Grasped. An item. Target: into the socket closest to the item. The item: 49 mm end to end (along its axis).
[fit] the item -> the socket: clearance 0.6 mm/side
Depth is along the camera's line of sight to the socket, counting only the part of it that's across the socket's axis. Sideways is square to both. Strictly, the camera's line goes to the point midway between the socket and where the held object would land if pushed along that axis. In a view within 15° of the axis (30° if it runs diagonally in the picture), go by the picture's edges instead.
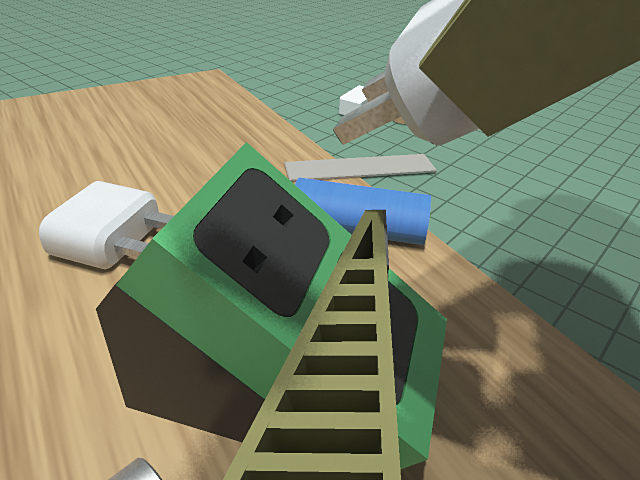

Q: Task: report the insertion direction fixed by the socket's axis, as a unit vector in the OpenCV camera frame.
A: [-0.61, 0.52, 0.60]
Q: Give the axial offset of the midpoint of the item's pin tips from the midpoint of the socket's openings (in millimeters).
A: 44.9
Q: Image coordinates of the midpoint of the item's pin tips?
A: (355, 110)
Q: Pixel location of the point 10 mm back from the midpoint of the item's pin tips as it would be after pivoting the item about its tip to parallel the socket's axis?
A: (385, 79)
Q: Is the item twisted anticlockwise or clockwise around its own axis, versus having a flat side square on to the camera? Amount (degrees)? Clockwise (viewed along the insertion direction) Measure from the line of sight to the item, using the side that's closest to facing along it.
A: 12 degrees anticlockwise
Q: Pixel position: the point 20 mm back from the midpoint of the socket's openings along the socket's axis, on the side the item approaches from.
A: (312, 195)
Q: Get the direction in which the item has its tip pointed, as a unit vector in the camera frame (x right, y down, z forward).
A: [-0.77, 0.29, 0.57]
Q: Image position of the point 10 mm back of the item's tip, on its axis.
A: (392, 90)
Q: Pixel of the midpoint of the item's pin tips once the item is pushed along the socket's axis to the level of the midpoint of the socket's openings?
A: (251, 219)
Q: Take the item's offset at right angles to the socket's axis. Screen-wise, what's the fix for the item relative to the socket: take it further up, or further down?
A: Take it further down on the screen.
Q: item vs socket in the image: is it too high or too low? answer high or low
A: high
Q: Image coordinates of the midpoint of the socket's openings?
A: (270, 236)
